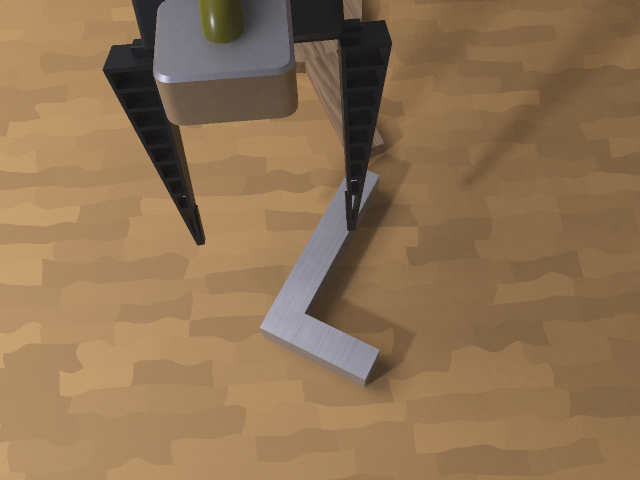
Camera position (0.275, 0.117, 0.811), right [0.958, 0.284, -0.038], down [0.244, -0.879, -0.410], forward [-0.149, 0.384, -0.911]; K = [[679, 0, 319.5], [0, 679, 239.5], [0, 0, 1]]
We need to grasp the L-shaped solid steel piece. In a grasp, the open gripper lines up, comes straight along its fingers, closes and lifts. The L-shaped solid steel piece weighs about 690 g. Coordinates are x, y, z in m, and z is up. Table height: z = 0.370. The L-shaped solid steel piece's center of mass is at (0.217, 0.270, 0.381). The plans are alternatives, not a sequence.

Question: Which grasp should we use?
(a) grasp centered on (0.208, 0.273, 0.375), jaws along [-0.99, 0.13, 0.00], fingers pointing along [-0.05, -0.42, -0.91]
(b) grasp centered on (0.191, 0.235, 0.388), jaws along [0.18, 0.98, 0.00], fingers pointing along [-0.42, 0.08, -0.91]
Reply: (a)

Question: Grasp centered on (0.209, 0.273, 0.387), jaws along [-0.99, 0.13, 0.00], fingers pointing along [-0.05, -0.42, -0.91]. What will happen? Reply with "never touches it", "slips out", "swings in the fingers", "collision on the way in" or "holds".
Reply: holds

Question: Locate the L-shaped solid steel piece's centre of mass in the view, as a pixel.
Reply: (326, 280)

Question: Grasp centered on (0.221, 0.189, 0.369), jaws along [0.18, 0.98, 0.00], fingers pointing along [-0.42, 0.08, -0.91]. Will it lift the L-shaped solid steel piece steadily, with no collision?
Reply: No.

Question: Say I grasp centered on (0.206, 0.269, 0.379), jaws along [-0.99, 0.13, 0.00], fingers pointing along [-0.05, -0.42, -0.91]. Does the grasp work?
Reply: Yes

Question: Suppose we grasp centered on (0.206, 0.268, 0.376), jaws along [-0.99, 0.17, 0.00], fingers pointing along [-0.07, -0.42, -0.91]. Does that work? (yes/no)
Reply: yes

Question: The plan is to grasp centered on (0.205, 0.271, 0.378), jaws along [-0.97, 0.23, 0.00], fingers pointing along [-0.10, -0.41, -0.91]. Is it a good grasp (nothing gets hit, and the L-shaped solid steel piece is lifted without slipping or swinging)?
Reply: Yes.
